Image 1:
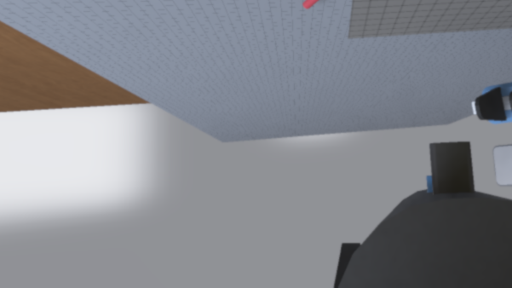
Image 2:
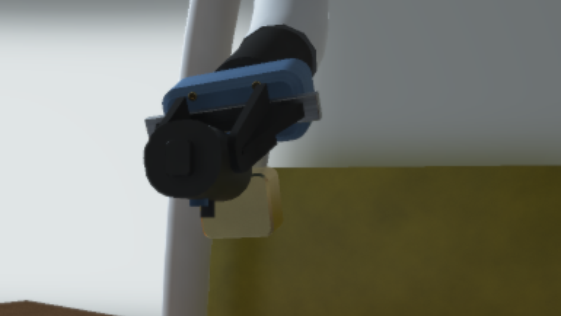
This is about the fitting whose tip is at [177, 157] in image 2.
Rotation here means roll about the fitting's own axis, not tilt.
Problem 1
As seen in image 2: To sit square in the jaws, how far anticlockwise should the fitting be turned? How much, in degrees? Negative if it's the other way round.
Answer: 2
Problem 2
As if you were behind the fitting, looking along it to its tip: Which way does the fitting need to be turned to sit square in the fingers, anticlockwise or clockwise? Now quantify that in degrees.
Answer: 2 degrees clockwise
